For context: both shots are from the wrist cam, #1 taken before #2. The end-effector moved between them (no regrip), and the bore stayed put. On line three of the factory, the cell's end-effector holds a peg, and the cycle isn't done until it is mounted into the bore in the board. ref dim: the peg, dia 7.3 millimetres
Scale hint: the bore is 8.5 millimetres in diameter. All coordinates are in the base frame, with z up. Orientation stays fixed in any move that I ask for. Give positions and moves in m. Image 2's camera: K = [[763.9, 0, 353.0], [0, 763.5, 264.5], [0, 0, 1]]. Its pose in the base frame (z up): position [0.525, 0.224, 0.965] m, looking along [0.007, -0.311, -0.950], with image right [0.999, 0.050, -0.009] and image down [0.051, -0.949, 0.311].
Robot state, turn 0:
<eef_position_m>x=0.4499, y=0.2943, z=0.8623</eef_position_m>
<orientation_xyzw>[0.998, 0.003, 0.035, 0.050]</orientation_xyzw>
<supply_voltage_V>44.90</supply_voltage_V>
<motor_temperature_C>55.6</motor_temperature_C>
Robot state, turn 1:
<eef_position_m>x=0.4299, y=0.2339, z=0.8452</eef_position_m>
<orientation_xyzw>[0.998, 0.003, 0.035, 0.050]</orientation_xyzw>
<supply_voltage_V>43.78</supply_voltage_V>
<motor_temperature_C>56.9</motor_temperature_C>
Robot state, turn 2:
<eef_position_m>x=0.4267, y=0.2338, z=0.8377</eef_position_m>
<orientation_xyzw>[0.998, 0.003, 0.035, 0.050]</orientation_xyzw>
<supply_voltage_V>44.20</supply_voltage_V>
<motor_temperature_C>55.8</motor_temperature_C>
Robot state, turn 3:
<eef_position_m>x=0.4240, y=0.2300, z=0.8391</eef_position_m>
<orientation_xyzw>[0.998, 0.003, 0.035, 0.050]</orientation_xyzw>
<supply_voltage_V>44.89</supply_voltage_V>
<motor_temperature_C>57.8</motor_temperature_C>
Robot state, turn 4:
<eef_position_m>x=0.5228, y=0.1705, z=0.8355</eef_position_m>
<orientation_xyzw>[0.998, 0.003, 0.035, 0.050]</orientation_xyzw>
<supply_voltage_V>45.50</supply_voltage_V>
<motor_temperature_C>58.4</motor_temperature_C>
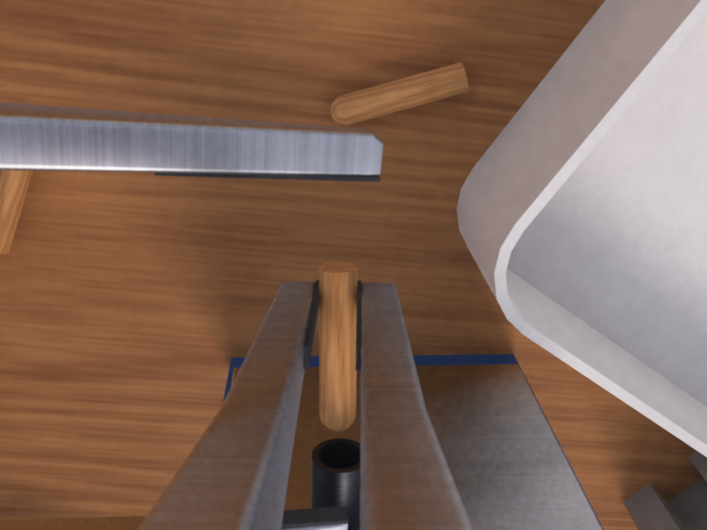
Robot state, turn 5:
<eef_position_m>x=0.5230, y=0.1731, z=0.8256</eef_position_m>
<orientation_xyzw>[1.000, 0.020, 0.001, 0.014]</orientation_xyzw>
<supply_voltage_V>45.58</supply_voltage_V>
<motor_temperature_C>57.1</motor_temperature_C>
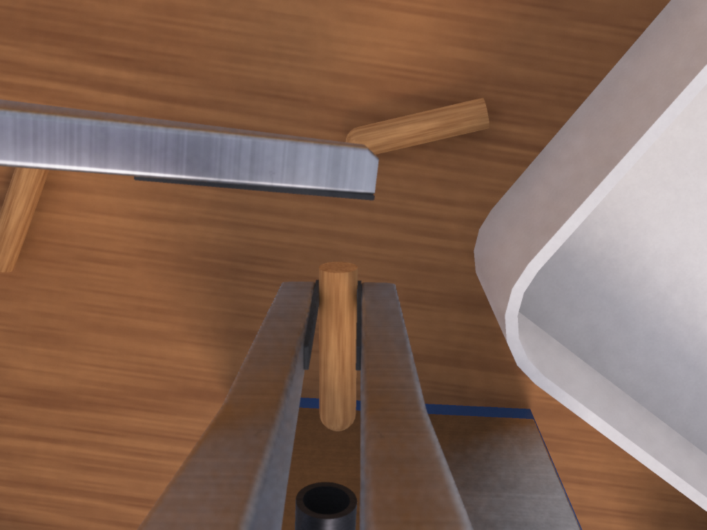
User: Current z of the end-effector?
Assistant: 0.8256 m

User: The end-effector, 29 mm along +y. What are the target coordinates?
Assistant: x=0.5230, y=0.2021, z=0.8256
